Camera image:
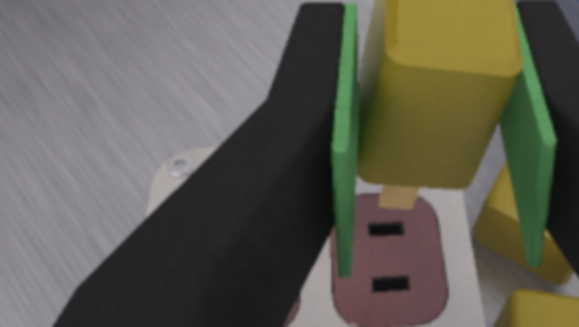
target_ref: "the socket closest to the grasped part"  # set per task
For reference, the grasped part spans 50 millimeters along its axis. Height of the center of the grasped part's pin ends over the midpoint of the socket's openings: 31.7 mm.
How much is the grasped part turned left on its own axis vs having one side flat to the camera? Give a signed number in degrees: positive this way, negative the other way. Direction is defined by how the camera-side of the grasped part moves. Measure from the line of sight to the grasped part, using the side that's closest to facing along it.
-14.7

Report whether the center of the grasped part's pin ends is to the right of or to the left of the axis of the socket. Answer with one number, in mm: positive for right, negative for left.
-3

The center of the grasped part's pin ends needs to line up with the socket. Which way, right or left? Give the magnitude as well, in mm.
3 mm right

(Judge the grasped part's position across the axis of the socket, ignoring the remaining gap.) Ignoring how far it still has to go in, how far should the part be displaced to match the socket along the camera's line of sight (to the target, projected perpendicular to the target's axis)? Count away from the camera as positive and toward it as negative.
+1 mm

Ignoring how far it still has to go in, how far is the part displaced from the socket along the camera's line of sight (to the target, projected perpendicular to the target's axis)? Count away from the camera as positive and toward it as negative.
-1 mm

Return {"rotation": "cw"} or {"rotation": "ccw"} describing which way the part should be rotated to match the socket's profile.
{"rotation": "ccw"}

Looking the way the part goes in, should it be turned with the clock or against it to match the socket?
Against it

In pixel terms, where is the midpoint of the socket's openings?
(388,255)

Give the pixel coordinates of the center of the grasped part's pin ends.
(395,176)

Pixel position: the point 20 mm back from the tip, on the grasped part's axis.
(415,113)

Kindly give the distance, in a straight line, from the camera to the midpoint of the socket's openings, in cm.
18.2 cm

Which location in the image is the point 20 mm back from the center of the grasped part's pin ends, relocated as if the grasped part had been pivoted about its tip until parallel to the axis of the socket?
(413,112)

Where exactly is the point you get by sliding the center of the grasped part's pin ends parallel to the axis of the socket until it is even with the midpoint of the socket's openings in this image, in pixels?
(372,257)
